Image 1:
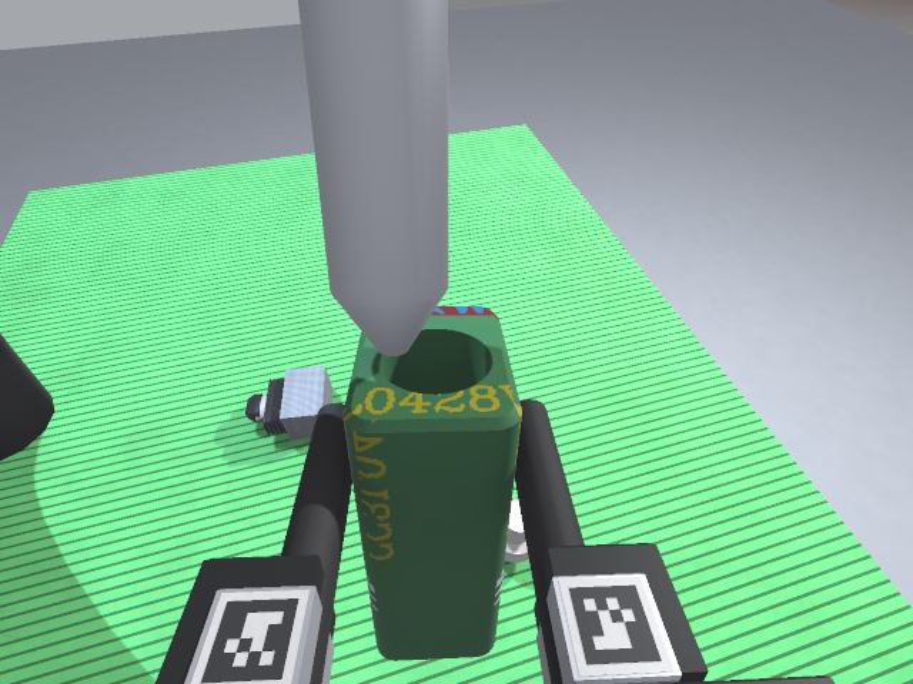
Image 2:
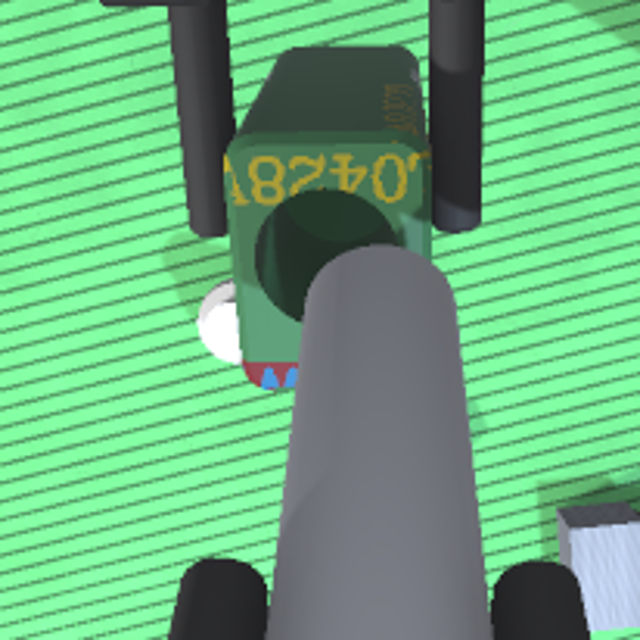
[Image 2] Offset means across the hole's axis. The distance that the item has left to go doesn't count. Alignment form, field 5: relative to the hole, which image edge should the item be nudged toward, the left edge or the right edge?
Left edge
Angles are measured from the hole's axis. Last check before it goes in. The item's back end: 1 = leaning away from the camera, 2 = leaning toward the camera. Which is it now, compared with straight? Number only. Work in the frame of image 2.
1
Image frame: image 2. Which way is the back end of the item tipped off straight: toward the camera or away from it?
The back end is tipped away from the camera.
